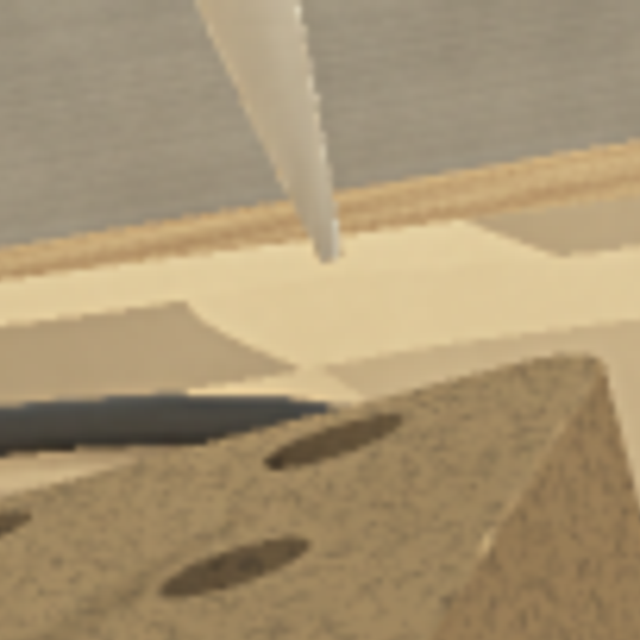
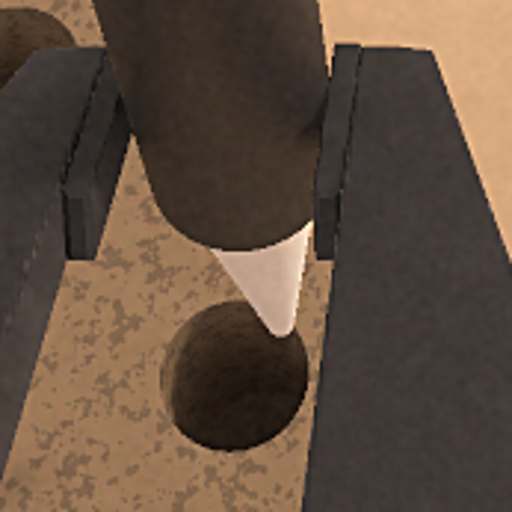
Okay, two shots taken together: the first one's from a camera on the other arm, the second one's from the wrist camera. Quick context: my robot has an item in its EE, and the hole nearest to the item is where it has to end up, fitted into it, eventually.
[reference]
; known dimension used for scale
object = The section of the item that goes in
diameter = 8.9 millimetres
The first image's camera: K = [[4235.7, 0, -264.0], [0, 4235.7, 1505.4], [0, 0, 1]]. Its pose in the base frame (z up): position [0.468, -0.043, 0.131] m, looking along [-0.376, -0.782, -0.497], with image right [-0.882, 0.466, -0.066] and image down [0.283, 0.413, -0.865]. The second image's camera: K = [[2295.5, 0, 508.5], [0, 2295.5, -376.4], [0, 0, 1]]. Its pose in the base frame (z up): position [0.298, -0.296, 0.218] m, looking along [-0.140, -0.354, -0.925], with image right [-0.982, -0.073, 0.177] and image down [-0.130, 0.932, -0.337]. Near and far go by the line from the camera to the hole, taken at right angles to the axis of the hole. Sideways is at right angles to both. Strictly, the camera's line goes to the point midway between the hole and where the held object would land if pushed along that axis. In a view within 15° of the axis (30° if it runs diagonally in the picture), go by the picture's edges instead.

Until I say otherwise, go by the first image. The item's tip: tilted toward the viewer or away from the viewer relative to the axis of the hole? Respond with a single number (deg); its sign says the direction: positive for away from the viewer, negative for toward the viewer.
-3
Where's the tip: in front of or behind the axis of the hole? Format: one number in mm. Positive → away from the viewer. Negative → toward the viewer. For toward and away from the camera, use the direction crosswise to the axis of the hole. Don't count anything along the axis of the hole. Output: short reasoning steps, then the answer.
The first image: tip at [332, 259], hole at [333, 441]
The second image: tip at [280, 323], hole at [234, 374]
Let g be the gap along the axis, d the offset away from the first image's camera, and s the offset to the right in the first image
s ≈ 3.5 mm
In the first image it looks 12.6 mm out along the axis: 0.98 g + 0.21 d = 12.6
In the second image it looks 4.1 mm across the axis (right is positive): 0.85 d + 0.52 s = 4.1
Solving: g = 12.3 mm, d = 2.7 mm
Answer: 2.7
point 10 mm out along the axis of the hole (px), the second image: [220, 336]
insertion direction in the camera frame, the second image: [0.00, 0.54, 0.84]
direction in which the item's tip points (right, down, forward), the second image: [0.00, 0.60, 0.80]
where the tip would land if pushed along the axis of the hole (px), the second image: [294, 371]
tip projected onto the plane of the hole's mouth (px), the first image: [376, 419]
